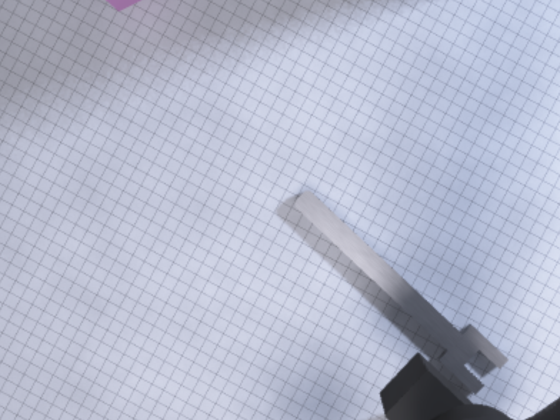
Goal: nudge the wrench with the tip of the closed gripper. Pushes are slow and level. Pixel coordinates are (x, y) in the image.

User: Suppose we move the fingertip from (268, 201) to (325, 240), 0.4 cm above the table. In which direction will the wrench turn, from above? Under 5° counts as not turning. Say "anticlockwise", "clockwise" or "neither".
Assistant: neither
